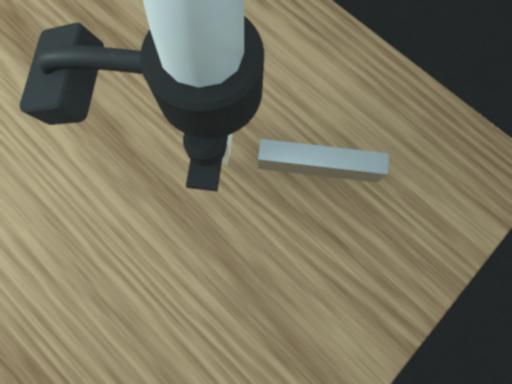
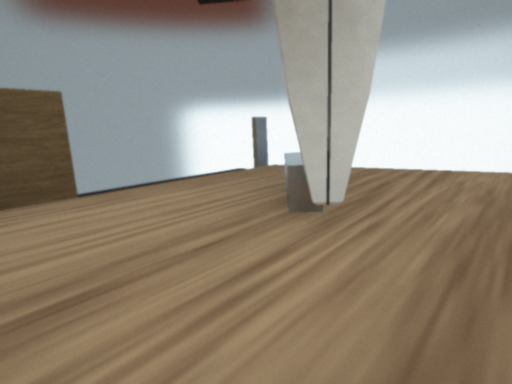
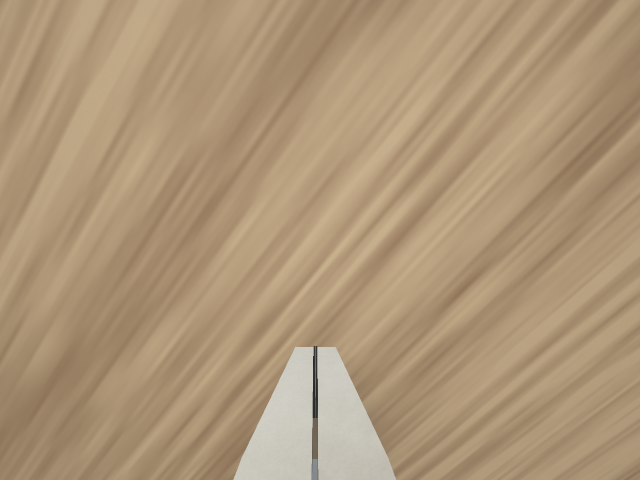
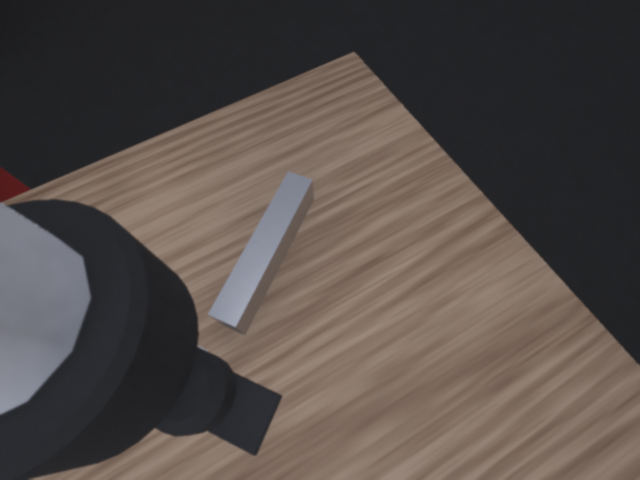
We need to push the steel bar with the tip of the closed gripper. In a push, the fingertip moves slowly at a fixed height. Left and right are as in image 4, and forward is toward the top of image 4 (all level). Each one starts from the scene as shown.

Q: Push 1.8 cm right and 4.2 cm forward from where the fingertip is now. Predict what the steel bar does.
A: It slides along with almost no turn.

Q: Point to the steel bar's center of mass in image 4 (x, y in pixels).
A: [267, 249]

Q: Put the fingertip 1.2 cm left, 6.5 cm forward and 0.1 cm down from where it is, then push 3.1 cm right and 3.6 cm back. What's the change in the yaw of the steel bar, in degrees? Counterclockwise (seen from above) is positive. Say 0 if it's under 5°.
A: 23

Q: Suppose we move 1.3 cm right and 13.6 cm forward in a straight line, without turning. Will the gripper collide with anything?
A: Yes

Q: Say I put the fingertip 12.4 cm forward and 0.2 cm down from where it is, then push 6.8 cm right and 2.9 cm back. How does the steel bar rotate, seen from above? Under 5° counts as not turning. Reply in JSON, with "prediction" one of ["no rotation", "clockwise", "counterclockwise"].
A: {"prediction": "clockwise"}

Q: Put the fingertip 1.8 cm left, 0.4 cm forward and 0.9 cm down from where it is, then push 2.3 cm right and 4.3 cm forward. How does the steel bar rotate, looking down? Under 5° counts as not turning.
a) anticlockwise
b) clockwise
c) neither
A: c

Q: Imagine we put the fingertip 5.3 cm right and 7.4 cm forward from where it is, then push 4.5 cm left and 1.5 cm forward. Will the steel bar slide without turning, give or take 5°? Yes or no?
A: No

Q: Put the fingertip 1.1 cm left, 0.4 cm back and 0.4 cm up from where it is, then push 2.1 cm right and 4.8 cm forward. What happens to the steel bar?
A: It slides along with almost no turn.

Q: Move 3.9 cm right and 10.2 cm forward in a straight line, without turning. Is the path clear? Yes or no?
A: No

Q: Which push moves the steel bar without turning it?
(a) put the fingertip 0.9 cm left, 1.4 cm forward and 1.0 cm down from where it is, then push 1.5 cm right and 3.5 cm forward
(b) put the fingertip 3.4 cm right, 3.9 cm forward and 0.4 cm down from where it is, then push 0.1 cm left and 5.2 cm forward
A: (a)

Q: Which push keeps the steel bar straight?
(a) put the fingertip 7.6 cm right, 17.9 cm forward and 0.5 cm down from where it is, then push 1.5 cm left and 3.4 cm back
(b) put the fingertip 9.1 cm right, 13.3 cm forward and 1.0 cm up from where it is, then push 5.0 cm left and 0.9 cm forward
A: (a)

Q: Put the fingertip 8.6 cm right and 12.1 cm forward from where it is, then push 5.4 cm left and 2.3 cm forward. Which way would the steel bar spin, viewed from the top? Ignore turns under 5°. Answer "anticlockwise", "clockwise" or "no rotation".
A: anticlockwise

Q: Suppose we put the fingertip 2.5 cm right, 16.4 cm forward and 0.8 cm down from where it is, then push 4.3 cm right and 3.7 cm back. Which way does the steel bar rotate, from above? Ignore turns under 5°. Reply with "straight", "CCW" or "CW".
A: CW
